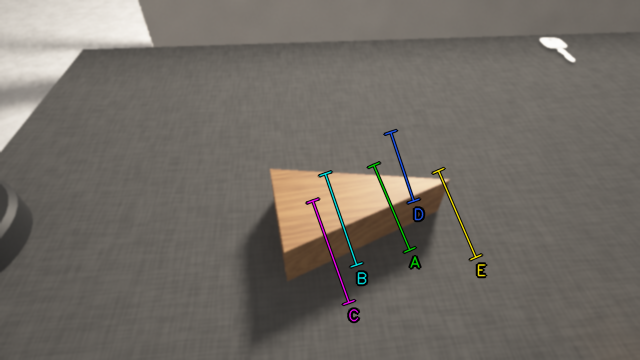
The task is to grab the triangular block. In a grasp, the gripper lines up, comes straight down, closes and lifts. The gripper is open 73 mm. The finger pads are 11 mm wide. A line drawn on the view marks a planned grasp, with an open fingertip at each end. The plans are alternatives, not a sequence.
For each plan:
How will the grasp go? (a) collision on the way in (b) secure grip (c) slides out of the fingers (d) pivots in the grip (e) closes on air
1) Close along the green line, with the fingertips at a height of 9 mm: b
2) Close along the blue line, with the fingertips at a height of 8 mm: a
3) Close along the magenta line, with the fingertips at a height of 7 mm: a
